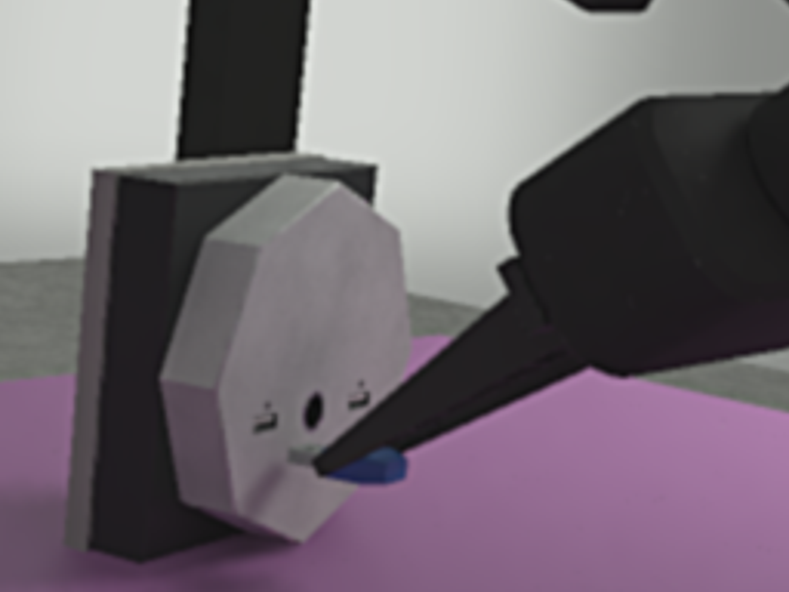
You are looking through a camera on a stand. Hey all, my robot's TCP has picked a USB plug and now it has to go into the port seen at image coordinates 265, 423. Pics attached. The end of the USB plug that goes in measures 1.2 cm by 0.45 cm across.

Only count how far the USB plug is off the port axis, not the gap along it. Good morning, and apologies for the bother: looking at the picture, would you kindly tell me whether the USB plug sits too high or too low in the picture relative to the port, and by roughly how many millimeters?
Too low, by 6.4 mm
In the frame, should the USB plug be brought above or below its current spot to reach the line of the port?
Above
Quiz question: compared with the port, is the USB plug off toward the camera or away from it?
Away from it
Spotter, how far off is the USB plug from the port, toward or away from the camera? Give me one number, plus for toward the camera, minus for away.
-16.5 mm
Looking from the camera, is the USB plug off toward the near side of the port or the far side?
Far side
